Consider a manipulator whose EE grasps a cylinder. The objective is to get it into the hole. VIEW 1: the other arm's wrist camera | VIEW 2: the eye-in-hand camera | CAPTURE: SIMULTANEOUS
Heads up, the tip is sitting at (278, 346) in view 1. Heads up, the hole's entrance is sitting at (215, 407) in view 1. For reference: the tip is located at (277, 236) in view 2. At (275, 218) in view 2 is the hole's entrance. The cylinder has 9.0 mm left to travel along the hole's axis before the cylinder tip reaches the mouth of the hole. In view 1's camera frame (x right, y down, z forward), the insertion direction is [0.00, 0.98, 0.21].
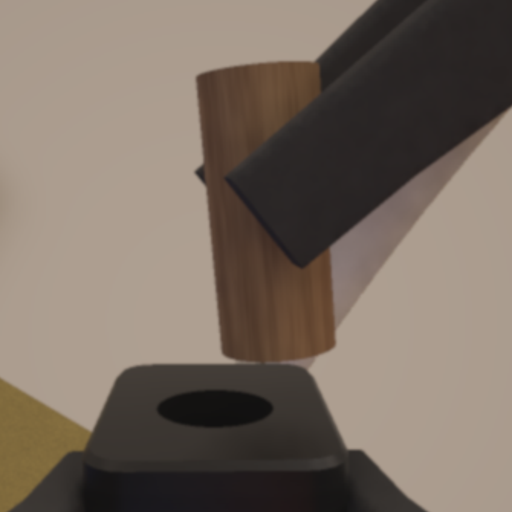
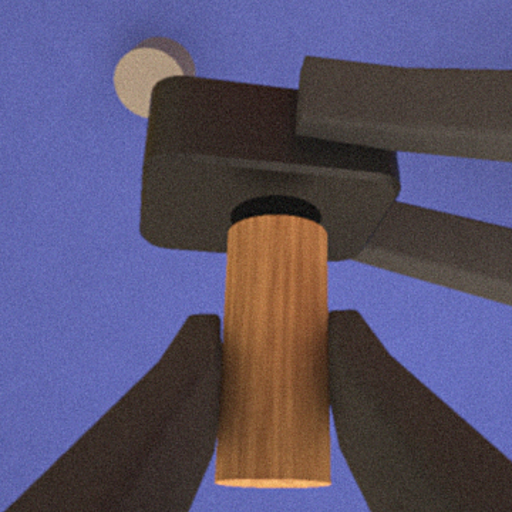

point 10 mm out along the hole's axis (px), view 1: (214, 343)
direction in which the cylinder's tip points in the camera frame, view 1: [0.09, 0.97, 0.21]
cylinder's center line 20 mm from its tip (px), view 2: (275, 350)
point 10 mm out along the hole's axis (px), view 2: (275, 265)
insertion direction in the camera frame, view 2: [-0.02, -0.85, 0.53]
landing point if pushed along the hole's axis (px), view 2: (277, 192)
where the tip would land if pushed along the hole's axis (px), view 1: (277, 403)
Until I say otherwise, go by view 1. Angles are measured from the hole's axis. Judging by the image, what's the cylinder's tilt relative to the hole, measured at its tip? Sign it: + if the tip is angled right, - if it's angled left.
5°
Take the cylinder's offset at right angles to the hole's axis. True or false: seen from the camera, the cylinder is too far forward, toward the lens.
False
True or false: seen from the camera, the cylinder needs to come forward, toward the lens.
True
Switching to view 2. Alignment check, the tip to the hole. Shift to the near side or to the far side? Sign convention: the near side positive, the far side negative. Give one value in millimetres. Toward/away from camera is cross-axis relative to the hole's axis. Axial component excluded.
-10
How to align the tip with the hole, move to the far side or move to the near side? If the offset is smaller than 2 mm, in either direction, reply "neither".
far side
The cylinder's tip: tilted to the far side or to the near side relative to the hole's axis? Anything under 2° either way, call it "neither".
near side
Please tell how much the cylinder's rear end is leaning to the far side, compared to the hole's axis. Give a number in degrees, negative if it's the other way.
+5
